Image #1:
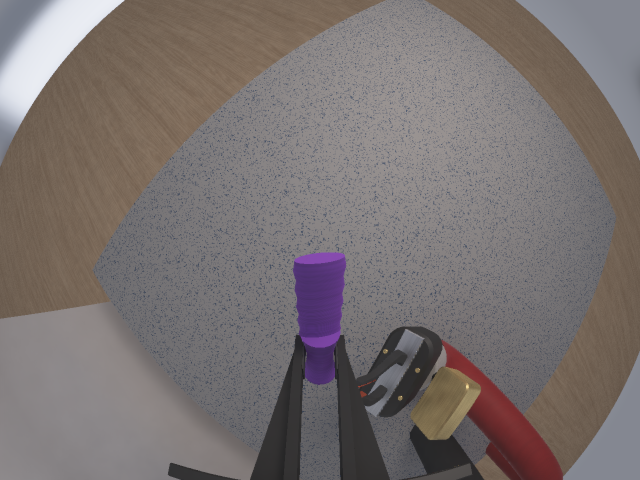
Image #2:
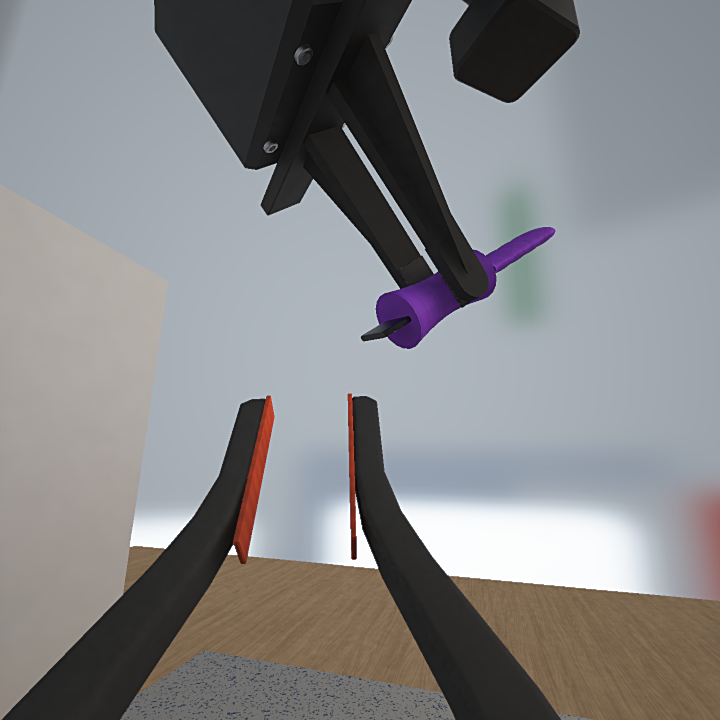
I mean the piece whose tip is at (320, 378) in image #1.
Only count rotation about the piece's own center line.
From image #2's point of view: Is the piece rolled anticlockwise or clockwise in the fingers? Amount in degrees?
Clockwise, 11°

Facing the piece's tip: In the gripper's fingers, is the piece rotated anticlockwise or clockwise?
Clockwise

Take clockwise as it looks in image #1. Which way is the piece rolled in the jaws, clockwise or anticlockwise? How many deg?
Anticlockwise, 11°
